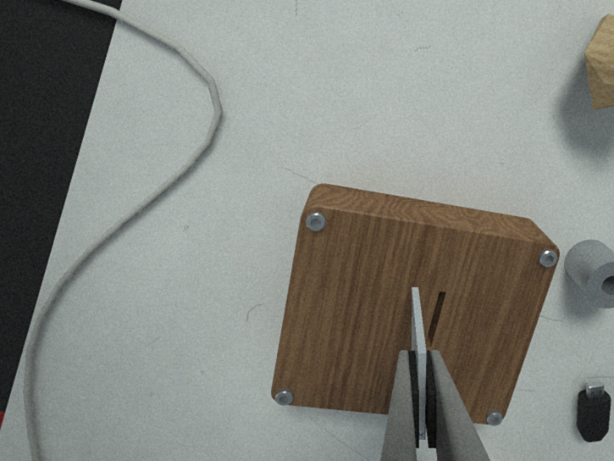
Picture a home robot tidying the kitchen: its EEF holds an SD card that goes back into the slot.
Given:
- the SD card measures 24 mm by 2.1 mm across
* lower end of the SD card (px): [414, 320]
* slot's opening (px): [435, 319]
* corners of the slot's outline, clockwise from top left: [439, 291], [446, 292], [431, 347], [424, 346]
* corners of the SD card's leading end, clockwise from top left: [411, 286], [418, 286], [417, 354], [411, 354]
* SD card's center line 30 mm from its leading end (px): [421, 390]
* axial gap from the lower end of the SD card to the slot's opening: 11 mm
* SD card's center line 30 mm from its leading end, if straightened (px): [429, 404]
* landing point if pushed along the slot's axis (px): [410, 298]
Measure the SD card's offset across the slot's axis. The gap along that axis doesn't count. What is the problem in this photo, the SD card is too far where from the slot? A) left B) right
A
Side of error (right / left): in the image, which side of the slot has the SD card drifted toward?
Left
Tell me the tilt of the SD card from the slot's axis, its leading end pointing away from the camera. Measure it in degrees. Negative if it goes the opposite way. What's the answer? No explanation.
+9
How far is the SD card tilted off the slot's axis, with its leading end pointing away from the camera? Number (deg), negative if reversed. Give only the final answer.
+9
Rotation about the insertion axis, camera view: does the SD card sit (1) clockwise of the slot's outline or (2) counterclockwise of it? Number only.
2
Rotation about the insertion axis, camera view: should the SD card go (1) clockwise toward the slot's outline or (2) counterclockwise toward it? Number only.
1
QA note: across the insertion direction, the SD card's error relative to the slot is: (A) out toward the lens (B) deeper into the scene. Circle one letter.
A
